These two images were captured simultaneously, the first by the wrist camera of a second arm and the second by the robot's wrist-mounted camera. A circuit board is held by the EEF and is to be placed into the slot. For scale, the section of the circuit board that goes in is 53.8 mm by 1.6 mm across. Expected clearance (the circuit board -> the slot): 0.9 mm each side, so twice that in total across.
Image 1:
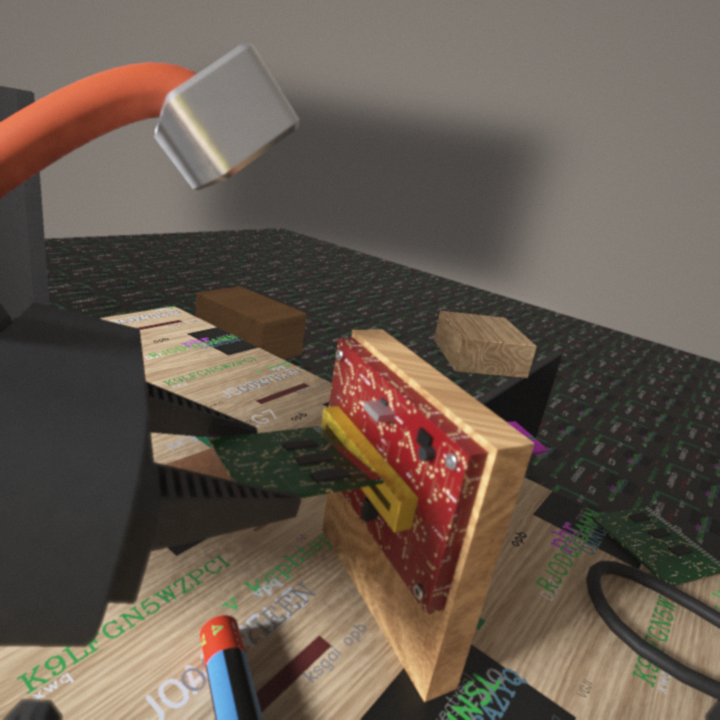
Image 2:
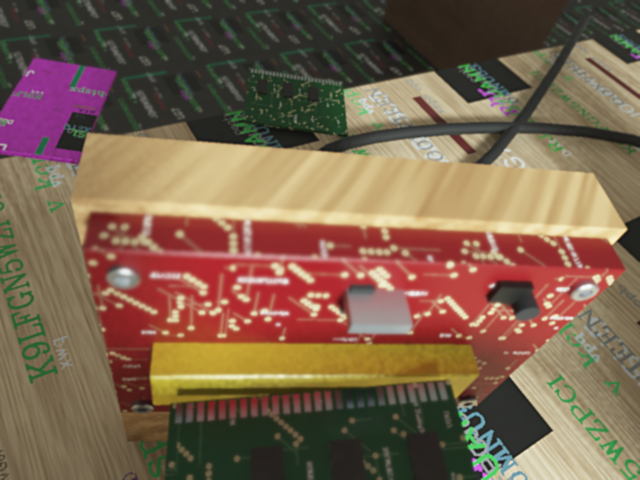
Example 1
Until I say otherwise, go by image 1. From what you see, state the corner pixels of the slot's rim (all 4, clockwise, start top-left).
(326, 422), (390, 504), (389, 512), (325, 430)
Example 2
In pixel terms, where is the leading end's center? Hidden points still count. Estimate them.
(348, 451)
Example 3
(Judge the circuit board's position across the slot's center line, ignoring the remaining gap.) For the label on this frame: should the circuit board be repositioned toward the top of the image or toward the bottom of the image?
Bottom
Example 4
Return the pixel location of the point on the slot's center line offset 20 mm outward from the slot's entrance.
(305, 470)
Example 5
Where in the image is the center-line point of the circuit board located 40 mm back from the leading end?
(245, 466)
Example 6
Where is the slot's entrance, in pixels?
(354, 463)
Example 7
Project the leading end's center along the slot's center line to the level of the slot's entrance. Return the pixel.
(353, 450)
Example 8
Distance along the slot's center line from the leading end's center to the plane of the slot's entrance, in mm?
2.0 mm
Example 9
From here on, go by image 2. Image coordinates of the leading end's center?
(312, 392)
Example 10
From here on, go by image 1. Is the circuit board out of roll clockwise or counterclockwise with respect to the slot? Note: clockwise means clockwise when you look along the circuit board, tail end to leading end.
Counterclockwise
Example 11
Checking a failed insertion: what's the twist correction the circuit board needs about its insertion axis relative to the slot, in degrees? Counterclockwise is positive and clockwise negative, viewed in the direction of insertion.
-10.4°
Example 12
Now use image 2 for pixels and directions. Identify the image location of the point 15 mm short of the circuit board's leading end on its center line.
(320, 474)
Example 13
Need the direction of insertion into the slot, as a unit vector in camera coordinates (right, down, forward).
[-0.09, -0.78, 0.62]
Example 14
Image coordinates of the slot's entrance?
(318, 390)
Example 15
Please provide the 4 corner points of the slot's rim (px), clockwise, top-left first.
(177, 388), (450, 385), (443, 392), (177, 395)
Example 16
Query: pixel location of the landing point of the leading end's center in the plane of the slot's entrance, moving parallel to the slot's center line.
(311, 382)
